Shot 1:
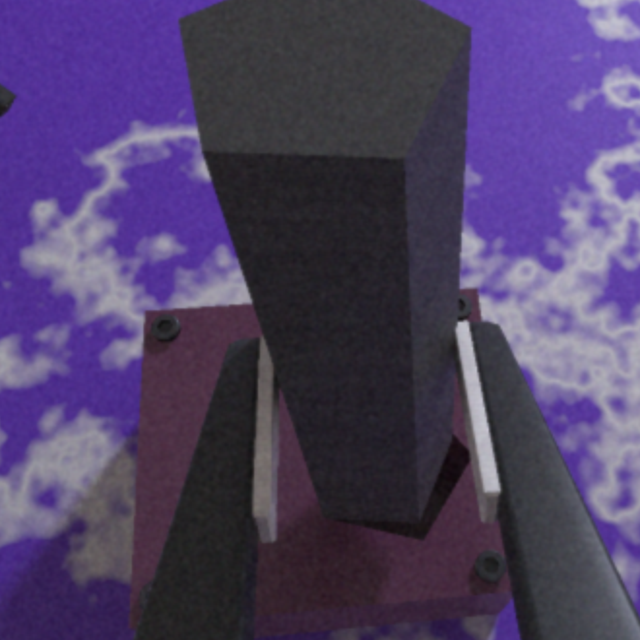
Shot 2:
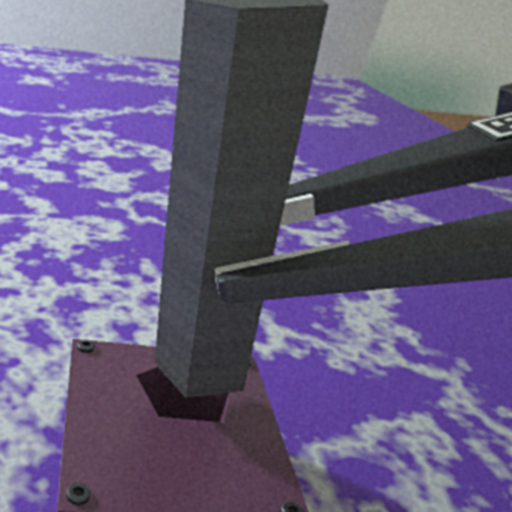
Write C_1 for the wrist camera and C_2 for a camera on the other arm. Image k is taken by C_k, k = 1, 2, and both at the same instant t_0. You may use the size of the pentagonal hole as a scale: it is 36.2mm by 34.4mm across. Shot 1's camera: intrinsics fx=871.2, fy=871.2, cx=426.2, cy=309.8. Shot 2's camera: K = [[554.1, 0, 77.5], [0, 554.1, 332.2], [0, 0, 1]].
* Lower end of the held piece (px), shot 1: (376, 458)
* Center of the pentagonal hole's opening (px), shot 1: (390, 462)
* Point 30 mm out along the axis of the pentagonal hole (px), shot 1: (389, 419)
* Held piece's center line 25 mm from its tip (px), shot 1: (369, 407)
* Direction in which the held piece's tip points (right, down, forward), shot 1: [0.01, 0.52, 0.85]
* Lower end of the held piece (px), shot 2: (202, 367)
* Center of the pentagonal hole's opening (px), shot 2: (185, 390)
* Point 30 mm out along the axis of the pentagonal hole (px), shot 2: (203, 322)
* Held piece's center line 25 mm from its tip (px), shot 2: (211, 307)
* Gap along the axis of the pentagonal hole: 13.3 mm
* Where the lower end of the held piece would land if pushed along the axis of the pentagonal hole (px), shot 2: (194, 396)
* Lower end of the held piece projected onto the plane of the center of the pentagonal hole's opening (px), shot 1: (377, 475)

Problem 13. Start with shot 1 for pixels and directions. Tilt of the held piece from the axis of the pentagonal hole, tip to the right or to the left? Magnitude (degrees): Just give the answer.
2° right

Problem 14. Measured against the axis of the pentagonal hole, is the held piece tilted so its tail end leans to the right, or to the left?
Left

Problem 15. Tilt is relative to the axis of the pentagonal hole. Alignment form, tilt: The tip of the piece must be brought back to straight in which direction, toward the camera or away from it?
The tip must be brought back 6° away from the camera.

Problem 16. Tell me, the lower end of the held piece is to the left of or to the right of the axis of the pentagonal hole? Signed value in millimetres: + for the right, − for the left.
-2.9

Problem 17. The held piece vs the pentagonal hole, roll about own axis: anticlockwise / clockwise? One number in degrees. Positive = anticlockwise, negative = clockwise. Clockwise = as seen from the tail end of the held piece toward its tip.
10

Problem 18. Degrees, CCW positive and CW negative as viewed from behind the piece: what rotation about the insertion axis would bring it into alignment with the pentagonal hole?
-10°

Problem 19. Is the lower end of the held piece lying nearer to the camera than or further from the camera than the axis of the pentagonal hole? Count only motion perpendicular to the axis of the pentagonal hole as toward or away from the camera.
Nearer

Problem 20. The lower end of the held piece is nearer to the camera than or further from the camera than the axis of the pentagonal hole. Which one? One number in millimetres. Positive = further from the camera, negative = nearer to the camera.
-2.8
